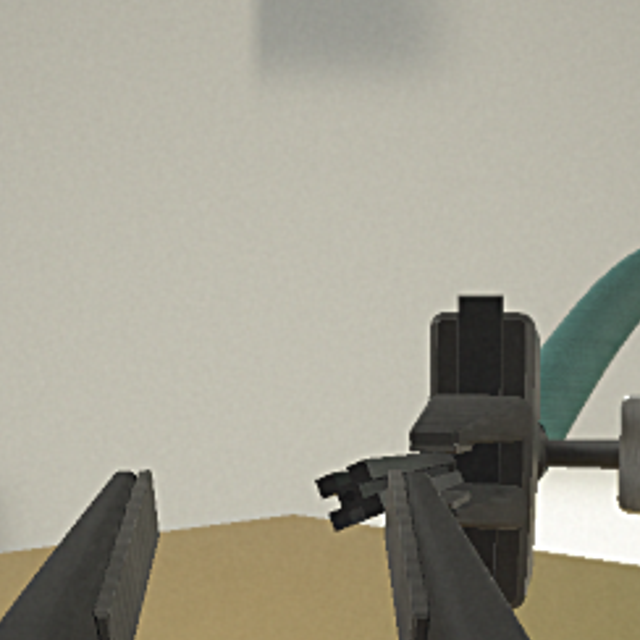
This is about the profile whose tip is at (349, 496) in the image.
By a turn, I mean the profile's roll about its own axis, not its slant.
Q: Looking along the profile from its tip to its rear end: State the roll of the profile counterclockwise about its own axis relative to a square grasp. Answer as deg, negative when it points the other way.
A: 24.0

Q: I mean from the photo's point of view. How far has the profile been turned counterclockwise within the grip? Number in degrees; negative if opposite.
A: 24.0

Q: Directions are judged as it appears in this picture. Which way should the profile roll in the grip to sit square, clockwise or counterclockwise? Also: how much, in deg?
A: Clockwise, 24.0°
